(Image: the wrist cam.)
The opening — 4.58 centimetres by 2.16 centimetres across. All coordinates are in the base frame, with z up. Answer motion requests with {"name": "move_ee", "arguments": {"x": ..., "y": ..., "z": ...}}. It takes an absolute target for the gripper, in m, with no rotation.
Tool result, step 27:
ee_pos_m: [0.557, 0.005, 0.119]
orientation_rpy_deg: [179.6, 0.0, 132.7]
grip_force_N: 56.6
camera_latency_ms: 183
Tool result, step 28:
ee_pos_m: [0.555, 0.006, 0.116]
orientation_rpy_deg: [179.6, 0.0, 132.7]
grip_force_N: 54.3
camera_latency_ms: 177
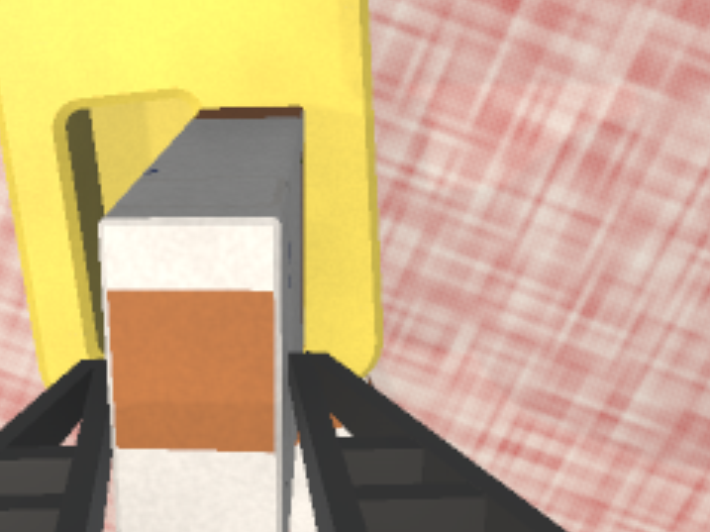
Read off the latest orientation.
[179.6, 0.0, 132.7]
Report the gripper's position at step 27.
[0.557, 0.005, 0.119]
